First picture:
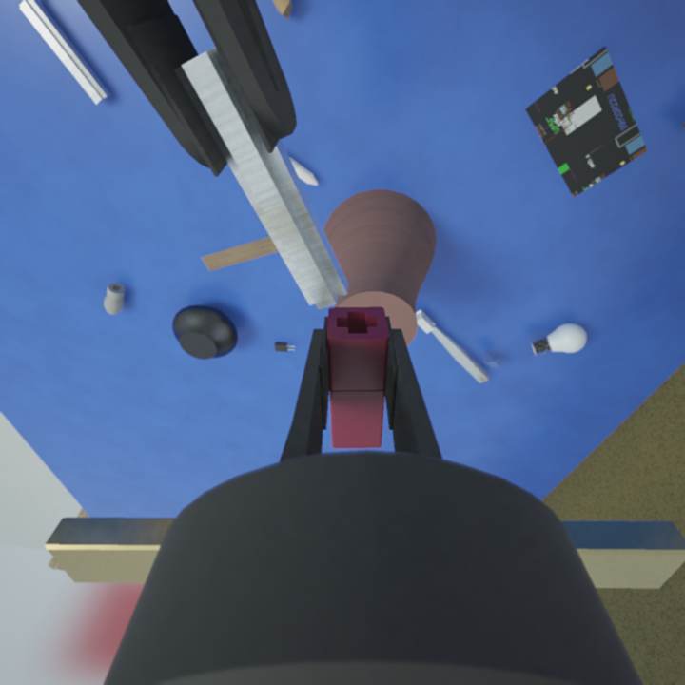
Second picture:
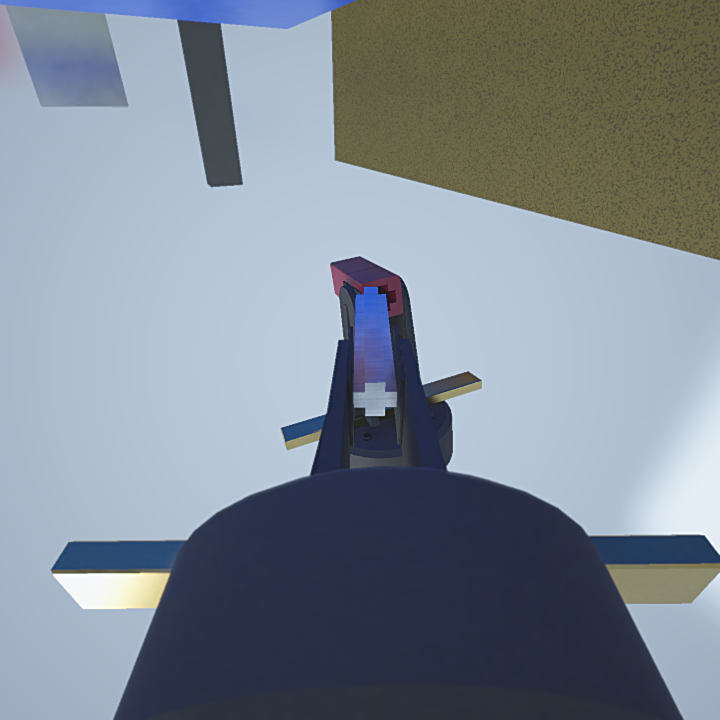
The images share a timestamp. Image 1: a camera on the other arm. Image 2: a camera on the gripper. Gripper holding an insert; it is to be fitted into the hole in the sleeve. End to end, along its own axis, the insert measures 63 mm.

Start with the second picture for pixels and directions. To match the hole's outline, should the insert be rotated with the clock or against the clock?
against
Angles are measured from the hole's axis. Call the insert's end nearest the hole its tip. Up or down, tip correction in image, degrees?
Down 10°
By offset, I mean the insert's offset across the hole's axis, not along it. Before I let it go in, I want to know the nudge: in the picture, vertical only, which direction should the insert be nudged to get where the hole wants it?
Down
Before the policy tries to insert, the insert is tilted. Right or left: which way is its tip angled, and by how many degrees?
Right, 20 degrees
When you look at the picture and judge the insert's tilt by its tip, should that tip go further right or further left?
The tip should go further left.
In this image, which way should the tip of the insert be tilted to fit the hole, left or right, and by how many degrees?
Left, 20 degrees
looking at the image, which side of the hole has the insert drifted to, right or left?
left
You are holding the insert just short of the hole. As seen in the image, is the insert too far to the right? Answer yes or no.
No
